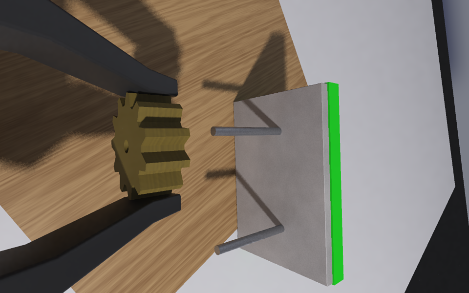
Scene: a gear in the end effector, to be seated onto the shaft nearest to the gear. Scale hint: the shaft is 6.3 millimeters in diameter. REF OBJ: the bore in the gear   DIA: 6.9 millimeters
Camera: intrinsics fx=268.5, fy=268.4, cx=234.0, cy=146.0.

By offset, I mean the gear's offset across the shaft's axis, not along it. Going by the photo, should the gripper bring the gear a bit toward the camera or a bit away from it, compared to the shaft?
A bit away from the camera, 11.2 mm.
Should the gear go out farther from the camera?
Yes
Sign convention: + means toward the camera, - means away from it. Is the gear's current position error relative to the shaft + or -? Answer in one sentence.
The error is +.
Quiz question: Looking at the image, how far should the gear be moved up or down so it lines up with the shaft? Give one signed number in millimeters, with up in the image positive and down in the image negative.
+7.8 mm
